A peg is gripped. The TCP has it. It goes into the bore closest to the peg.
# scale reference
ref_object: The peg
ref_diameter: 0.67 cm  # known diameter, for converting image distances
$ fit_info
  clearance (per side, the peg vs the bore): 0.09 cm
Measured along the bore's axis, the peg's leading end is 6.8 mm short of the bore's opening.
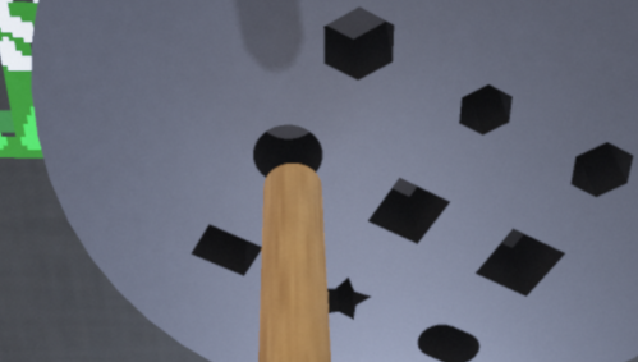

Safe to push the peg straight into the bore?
Yes. It's lined up and straight, so guide it straight in.
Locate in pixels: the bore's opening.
(287, 155)
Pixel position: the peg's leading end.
(292, 183)
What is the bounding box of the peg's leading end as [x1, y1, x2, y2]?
[271, 165, 313, 201]
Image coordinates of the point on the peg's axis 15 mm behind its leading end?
(293, 264)
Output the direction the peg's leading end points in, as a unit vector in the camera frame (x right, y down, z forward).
[-0.01, -0.61, 0.79]
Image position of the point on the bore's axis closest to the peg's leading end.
(287, 186)
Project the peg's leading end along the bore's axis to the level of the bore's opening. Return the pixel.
(292, 152)
